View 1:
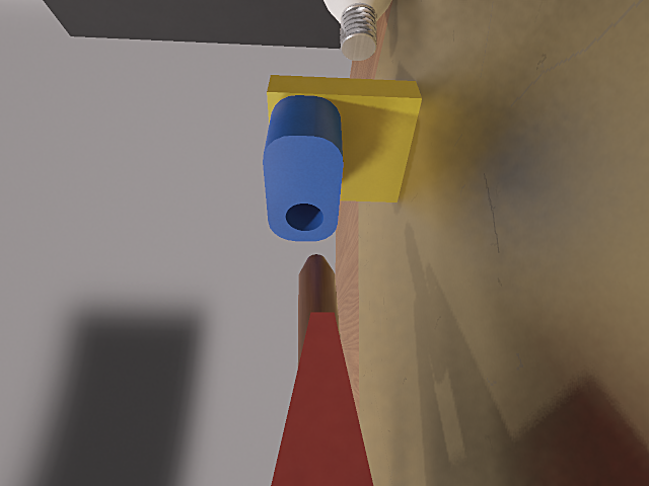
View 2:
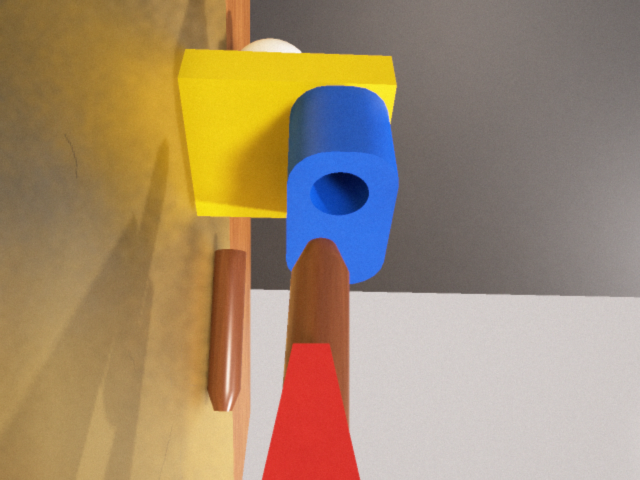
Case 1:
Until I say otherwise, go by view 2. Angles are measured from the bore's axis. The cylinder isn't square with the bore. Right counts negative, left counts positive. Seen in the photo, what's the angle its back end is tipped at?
3°
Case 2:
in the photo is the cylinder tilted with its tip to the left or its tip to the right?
right
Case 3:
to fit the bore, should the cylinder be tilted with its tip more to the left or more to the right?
left
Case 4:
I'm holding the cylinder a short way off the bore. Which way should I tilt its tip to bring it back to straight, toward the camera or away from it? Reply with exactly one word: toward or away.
away
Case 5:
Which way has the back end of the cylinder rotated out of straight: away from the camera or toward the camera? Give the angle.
Away from the camera, 3°
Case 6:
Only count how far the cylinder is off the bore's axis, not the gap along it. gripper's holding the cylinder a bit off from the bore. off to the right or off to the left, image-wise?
to the left
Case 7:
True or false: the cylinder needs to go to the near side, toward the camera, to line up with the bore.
False
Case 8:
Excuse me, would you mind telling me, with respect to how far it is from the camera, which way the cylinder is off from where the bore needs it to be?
Too near the camera
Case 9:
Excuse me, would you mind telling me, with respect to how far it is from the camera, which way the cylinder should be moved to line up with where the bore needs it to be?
Farther from the camera
